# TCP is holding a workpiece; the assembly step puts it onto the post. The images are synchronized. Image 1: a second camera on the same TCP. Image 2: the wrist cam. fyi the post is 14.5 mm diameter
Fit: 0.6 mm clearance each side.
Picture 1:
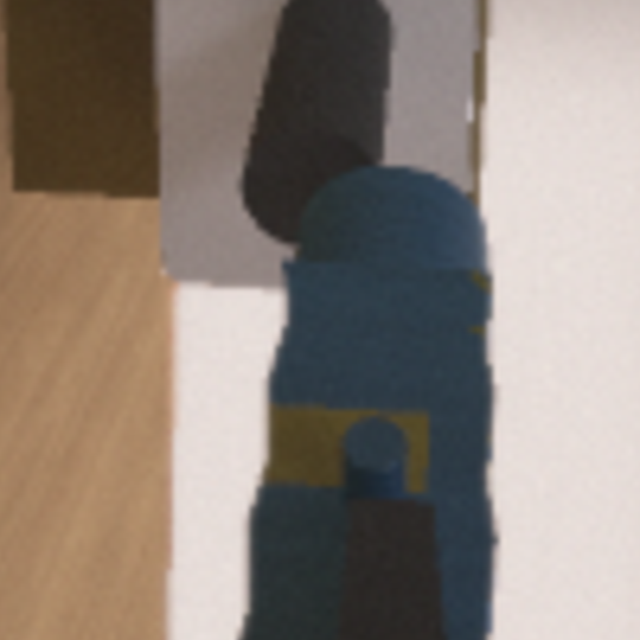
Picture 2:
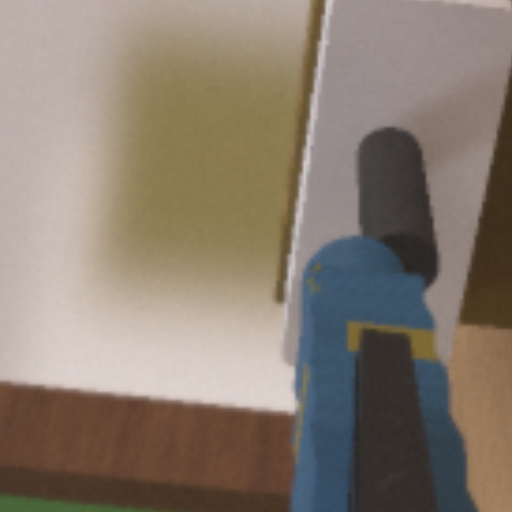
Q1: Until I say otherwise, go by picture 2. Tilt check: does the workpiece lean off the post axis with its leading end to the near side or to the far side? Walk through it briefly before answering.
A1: If it were straight, the workpiece would be seen about 39° from end-on
It's seen about 28° from end-on
Its rear end leans 39 - 28 = 11° to the near side, so its leading end points to the far side
So: Far side
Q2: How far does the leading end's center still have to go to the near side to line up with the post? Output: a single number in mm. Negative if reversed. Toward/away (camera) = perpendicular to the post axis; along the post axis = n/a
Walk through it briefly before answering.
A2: Picture 2: leading end at (354, 285), post at (400, 265)
Picture 1: leading end at (393, 236), post at (310, 189)
Let g be the gap along the axis, d the offset away from picture 2's camera, and s the offset to the right in picture 2
s ≈ -8.6 mm
In picture 2 it looks 2.6 mm out along the axis: 0.61 g + 0.79 d + 0.03 s = 2.6
In picture 1 it looks 3.2 mm out along the axis: 0.52 g - 0.81 d + 0.28 s = 3.2
Solving: g = 7.5 mm, d = -2.1 mm
So: -2.1
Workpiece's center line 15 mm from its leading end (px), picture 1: (386, 352)
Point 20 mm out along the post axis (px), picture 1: (291, 303)
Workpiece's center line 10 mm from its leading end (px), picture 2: (356, 315)
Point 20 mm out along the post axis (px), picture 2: (408, 344)
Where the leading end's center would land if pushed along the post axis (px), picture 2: (353, 258)
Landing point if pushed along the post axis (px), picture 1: (395, 196)
